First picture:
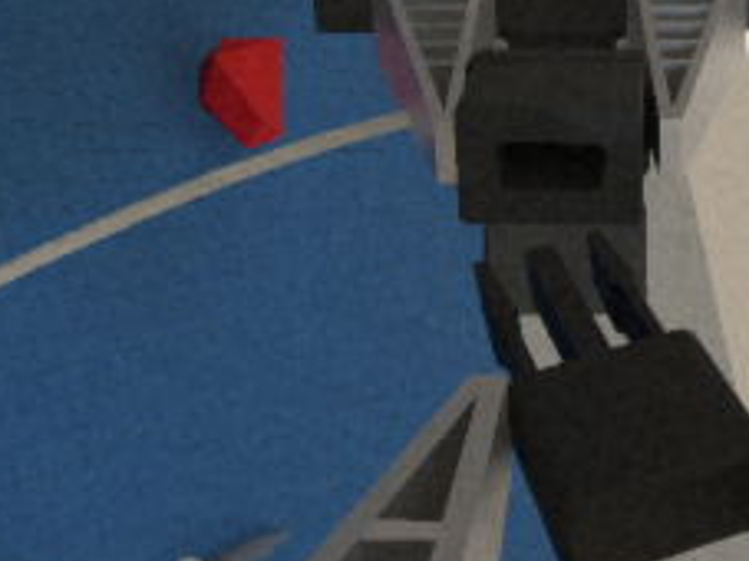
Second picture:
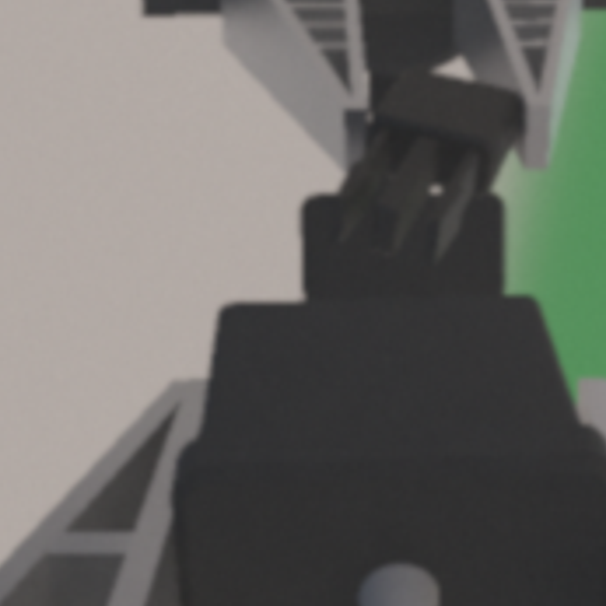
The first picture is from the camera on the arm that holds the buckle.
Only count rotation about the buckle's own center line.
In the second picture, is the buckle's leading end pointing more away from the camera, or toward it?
Toward
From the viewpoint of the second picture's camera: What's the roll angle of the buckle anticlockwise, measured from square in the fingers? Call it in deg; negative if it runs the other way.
-6
